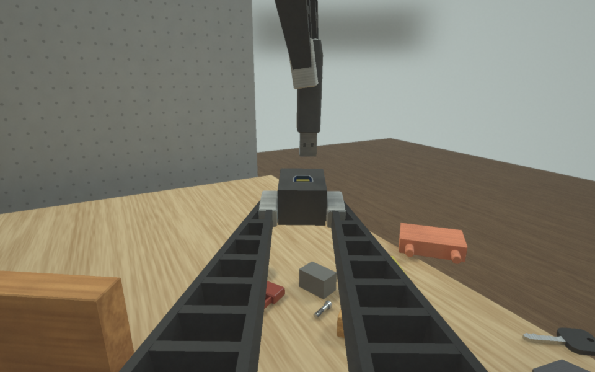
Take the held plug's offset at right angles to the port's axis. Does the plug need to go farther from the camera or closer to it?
Closer to the camera, by 2 mm.
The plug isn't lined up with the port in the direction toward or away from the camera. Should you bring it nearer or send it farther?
Nearer
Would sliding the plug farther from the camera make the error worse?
Yes
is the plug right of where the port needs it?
yes
